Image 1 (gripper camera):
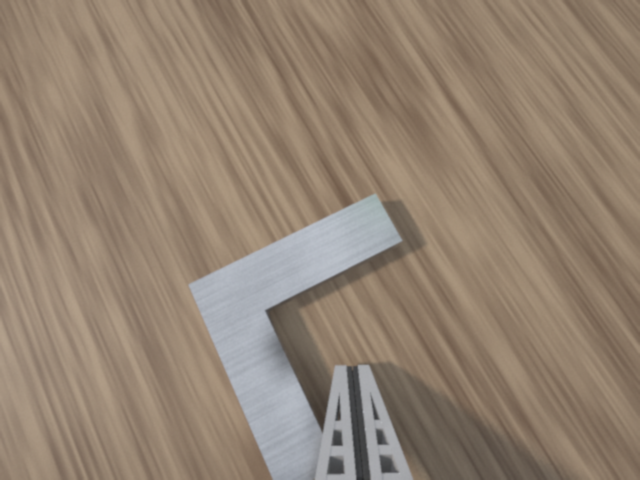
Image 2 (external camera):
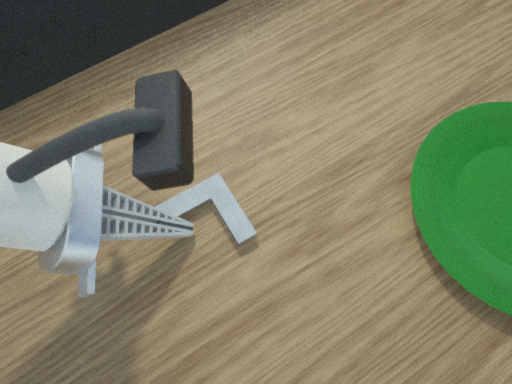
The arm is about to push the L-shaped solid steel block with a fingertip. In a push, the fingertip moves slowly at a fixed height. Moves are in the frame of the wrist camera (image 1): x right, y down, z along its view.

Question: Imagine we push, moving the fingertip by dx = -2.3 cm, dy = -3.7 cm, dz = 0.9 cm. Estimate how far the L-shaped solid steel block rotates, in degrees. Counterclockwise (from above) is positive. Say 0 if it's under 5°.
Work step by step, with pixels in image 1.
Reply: The push goes from (351, 373) to (284, 261).
In image 1, it goes mostly up.
The center of mass is at (287, 318).
The push's line passes right of the center of mass.
Pushing up, right of the center of mass, turns it counterclockwise.
Answer: 10

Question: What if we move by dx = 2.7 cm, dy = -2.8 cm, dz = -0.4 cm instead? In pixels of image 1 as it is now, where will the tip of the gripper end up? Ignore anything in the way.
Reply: (434, 290)
